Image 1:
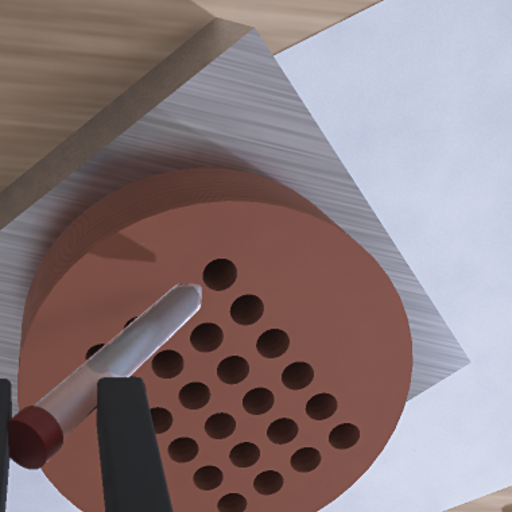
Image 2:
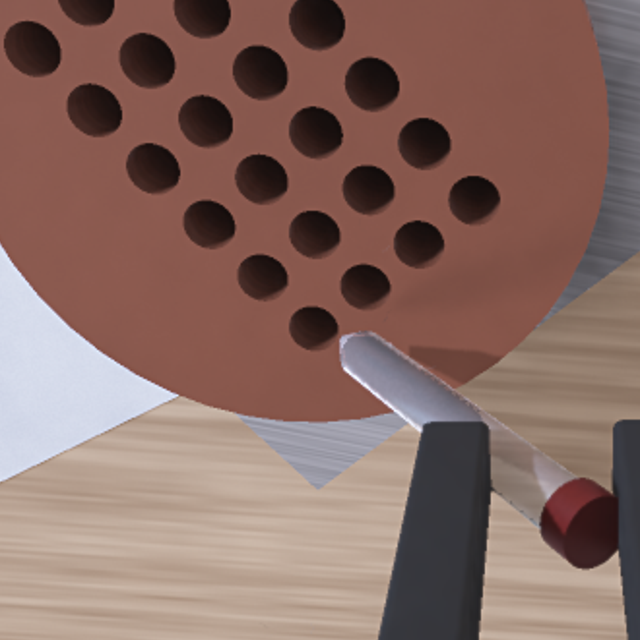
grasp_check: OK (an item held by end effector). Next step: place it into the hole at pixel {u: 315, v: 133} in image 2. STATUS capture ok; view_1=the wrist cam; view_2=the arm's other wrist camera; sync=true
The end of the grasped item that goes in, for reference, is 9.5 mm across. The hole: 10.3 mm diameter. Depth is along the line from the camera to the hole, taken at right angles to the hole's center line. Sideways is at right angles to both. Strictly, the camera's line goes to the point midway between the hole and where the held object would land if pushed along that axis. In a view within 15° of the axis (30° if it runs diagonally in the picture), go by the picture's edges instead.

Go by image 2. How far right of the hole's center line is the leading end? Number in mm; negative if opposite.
23.8
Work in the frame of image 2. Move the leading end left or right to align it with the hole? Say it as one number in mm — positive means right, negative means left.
-23.8
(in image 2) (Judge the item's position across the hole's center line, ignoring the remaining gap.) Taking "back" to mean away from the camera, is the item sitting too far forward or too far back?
too far back
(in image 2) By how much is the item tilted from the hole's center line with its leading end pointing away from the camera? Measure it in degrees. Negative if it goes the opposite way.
21
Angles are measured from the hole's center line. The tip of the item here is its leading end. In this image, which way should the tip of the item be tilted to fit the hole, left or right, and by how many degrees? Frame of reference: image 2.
Right, 27 degrees
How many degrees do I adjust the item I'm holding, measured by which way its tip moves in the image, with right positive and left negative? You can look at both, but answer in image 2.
27°
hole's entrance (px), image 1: (194, 395)
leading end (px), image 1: (197, 287)
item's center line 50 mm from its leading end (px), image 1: (112, 364)
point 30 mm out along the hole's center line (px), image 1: (213, 450)
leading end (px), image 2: (345, 340)
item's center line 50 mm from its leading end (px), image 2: (467, 434)
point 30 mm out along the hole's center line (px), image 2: (280, 177)
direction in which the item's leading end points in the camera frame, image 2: [-0.57, -0.31, 0.76]
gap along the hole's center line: 7.8 mm
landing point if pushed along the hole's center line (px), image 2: (351, 324)
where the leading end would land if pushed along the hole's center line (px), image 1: (192, 277)
